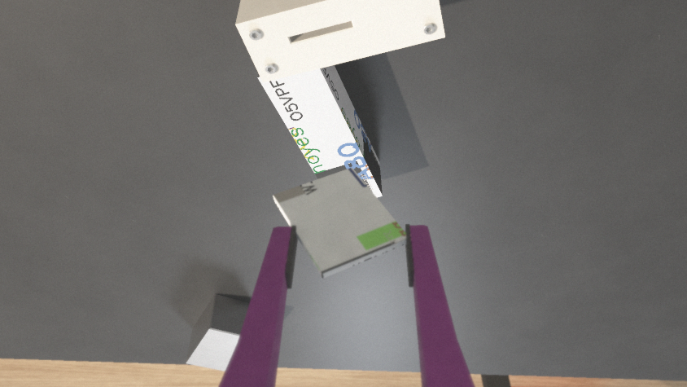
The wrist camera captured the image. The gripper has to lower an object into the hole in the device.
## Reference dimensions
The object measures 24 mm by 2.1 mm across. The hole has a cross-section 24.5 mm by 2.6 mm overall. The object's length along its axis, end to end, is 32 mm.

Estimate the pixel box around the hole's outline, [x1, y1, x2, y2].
[289, 21, 353, 43]

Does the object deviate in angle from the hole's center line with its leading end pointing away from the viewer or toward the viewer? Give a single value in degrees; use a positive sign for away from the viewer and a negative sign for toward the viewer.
6

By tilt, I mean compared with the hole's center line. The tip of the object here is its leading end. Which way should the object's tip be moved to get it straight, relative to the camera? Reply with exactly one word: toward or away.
toward

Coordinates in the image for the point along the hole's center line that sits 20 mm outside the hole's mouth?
(320, 62)

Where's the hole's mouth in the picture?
(321, 32)

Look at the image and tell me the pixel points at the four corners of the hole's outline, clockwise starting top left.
(289, 37), (351, 21), (353, 27), (291, 43)

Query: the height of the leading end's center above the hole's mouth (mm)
82

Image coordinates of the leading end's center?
(313, 183)

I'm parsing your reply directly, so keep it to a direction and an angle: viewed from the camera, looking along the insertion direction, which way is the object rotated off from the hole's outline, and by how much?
clockwise 14°

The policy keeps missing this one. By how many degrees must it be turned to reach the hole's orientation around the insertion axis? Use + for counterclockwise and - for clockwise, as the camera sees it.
14°

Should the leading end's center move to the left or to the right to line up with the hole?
Right

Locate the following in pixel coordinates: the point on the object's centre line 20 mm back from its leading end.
(345, 227)

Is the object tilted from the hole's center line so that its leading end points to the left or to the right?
Left

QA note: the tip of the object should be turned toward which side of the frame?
Right

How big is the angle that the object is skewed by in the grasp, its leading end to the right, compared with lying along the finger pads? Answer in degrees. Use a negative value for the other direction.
-28

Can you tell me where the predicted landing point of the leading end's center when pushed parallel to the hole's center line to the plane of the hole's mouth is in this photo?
(318, 31)

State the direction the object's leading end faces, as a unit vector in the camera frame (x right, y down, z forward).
[-0.49, -0.61, 0.62]
